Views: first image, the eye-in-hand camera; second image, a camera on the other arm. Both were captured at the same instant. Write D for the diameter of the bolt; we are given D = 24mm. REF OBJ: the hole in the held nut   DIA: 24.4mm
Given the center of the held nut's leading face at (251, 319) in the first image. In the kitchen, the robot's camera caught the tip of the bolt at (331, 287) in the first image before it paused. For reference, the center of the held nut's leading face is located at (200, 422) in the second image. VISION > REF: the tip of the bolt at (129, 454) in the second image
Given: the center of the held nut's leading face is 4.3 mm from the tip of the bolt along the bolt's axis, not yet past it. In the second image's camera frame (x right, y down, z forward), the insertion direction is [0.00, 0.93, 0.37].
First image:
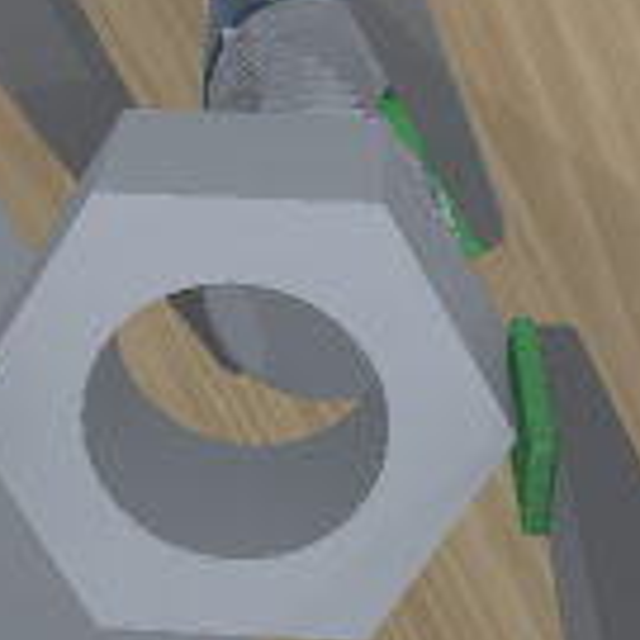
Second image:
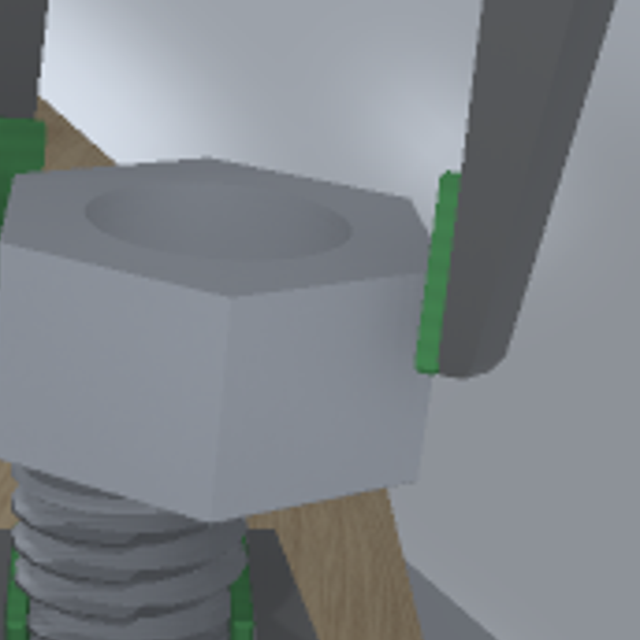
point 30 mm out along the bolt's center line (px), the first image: (345, 440)
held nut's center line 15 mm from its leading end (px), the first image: (239, 395)
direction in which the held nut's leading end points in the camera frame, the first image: [0.11, -0.36, 0.93]
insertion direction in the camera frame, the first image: [0.04, -0.35, 0.93]
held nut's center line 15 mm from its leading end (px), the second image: (213, 274)
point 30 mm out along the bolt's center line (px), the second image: (129, 153)
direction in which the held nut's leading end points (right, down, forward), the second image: [-0.06, 0.91, 0.40]
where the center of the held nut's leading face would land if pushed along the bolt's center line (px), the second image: (199, 463)
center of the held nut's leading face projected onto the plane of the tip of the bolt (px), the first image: (251, 300)
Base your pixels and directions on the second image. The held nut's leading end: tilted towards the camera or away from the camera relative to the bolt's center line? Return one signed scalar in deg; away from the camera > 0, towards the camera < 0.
2
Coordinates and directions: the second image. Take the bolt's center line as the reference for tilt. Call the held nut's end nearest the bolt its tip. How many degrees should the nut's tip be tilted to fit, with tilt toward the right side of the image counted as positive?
4°
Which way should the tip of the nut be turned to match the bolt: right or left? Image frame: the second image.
Right
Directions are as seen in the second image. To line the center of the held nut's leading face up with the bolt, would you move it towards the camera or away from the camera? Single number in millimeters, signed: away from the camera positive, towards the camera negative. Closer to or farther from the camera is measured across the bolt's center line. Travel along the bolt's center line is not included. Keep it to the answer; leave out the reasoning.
2.2
